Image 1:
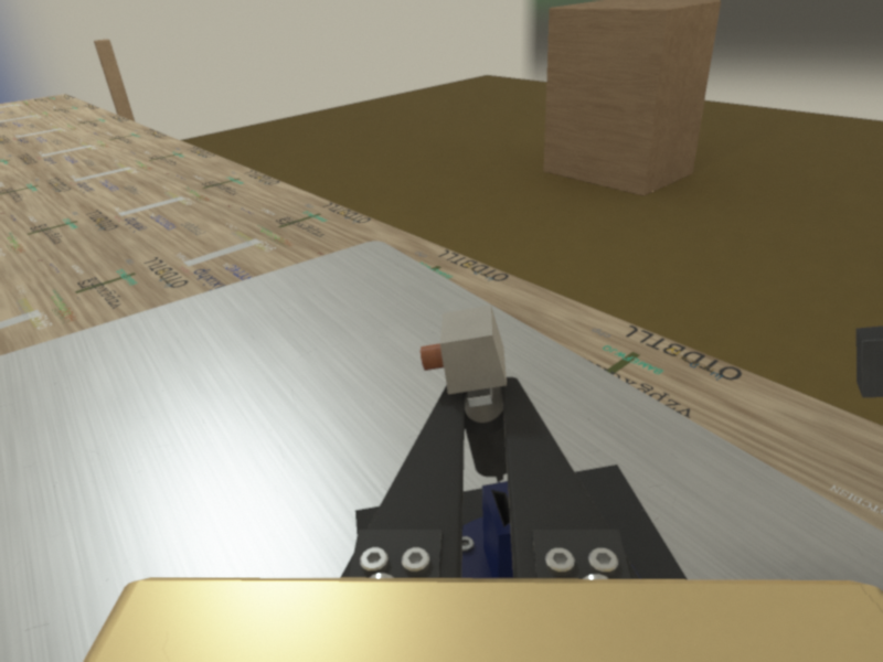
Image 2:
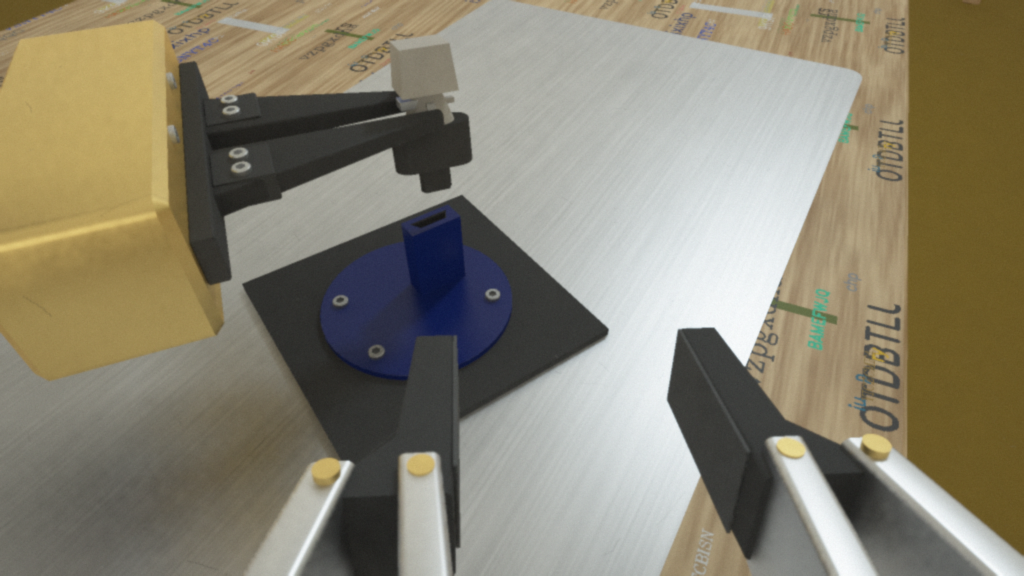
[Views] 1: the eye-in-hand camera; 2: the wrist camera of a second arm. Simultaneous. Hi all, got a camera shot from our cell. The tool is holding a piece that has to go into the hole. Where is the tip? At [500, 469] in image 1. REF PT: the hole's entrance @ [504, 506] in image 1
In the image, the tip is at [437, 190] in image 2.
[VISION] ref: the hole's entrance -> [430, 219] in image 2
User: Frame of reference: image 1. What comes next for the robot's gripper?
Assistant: Tilt the piece's tail end 10° right, pivoting on its tip. Turn it 13° counterclockwise, as seen from its tail end. Shift the piece 0.11 cm right and 0.40 cm to the near side. Then slide it straight in.
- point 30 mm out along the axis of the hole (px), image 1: [503, 432]
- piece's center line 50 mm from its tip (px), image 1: [467, 329]
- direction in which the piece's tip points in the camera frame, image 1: [0.22, 0.85, 0.48]
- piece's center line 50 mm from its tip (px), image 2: [419, 47]
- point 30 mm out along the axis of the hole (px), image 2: [422, 149]
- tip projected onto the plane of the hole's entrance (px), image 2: [440, 215]
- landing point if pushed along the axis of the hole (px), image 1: [500, 496]
